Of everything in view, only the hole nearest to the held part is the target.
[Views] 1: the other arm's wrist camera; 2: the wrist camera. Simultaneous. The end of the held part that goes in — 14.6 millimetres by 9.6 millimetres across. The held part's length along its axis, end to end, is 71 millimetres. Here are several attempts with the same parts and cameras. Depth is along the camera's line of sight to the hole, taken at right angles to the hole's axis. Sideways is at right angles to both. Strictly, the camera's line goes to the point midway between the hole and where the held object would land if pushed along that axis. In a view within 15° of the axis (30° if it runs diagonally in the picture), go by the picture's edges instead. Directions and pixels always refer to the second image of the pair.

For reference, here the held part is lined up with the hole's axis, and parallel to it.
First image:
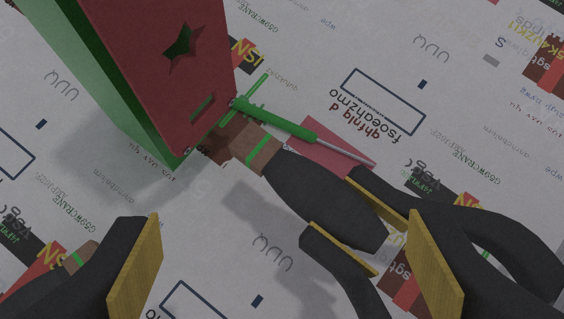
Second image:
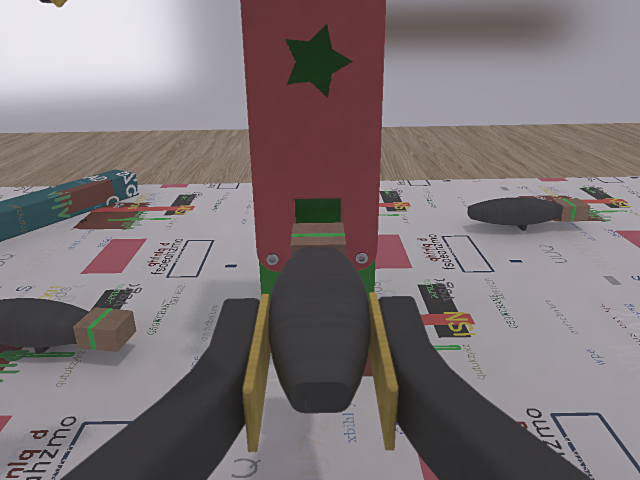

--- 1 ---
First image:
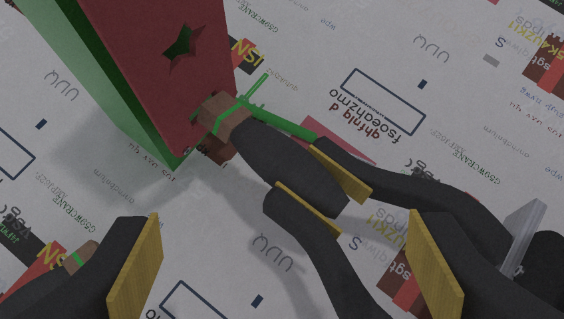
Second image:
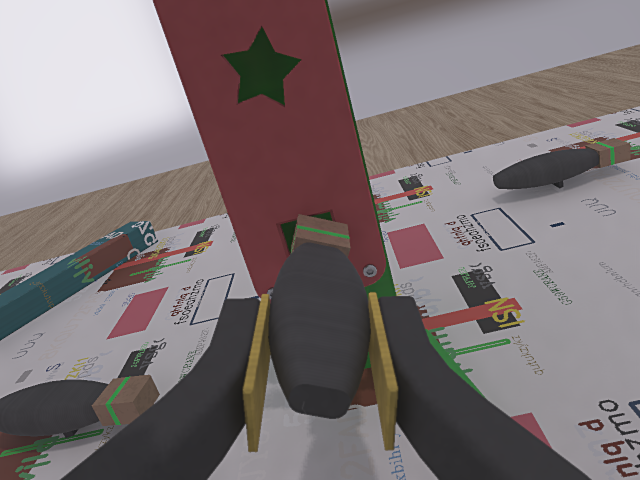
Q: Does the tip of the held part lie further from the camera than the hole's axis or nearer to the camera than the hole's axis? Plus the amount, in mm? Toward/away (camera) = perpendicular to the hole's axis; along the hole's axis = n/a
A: 0.7 mm nearer
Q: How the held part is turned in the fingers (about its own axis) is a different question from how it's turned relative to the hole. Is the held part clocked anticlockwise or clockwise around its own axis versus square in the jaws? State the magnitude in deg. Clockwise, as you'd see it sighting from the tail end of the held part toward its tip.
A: 14 degrees clockwise
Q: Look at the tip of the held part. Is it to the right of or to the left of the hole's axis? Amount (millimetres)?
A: 3.0 mm right
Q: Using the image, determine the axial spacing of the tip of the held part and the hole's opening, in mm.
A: 0.3

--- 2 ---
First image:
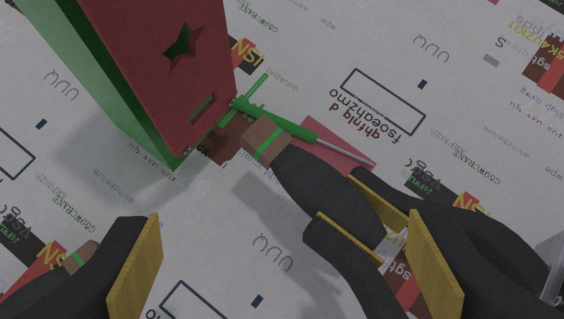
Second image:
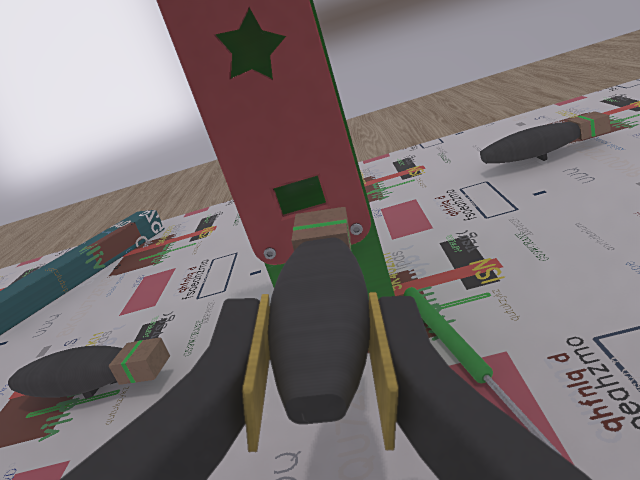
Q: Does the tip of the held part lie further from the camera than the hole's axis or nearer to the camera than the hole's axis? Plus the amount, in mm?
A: 1.5 mm further
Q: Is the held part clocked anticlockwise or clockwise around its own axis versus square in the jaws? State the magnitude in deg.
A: 9 degrees anticlockwise
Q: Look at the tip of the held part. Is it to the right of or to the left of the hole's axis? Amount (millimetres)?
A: 7.4 mm right
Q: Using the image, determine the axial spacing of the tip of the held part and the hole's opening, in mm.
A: 20.0

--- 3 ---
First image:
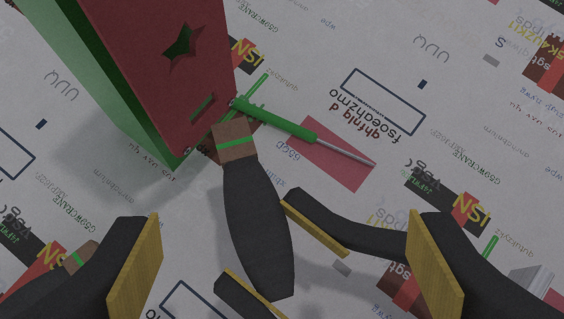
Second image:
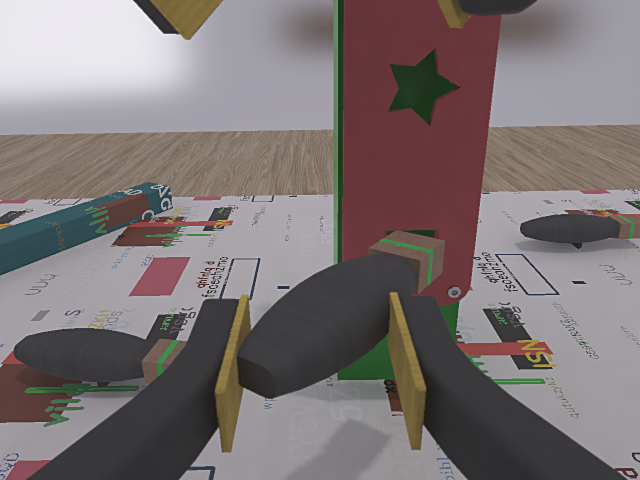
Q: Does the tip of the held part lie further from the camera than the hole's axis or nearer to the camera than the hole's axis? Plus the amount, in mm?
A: 4.9 mm nearer
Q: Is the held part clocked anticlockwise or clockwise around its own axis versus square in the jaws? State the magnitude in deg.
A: 1 degree clockwise
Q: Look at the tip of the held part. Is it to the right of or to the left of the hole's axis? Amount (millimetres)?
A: 2.0 mm right
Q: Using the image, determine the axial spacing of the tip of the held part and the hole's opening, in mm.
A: 14.7

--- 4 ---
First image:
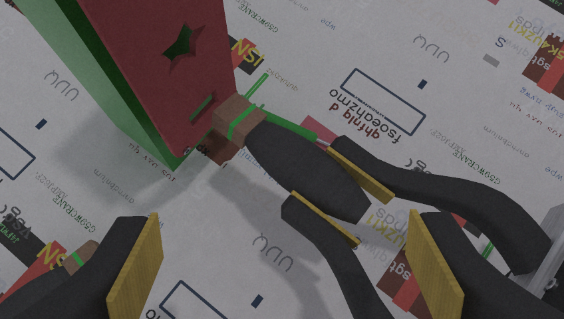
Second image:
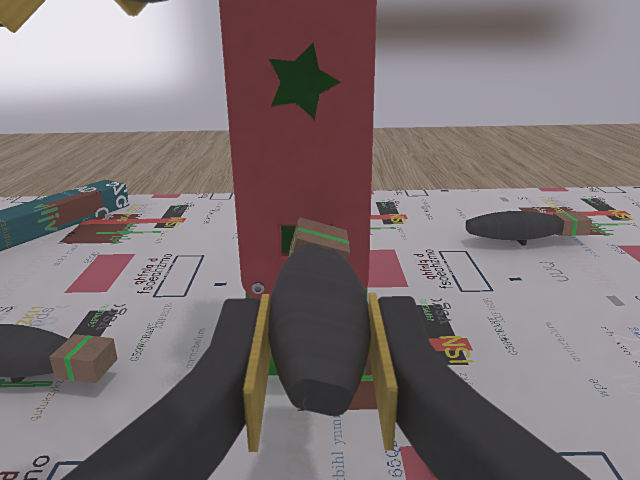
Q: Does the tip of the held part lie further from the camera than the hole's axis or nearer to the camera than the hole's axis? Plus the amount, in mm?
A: 4.8 mm nearer
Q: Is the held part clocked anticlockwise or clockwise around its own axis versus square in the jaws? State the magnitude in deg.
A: 17 degrees clockwise
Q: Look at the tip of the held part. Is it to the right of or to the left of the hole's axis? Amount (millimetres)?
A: 3.9 mm right
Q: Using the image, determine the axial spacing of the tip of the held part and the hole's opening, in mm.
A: 7.7

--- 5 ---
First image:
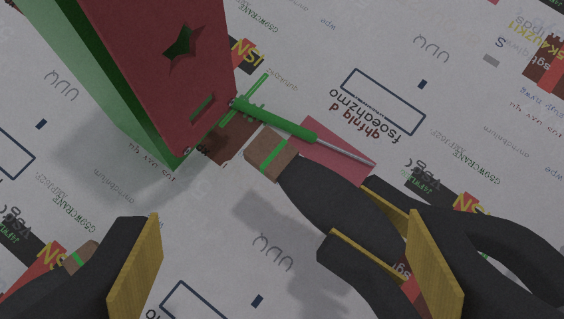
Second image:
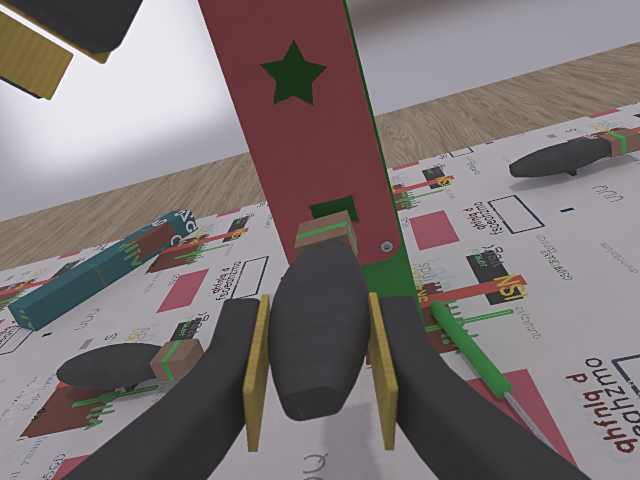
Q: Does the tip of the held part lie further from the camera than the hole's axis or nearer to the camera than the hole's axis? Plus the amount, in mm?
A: 5.6 mm nearer
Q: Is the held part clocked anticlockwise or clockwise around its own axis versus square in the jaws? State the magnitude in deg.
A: 18 degrees anticlockwise
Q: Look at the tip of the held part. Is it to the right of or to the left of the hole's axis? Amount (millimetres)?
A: 1.5 mm left
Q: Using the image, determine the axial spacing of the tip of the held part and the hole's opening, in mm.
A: 27.5
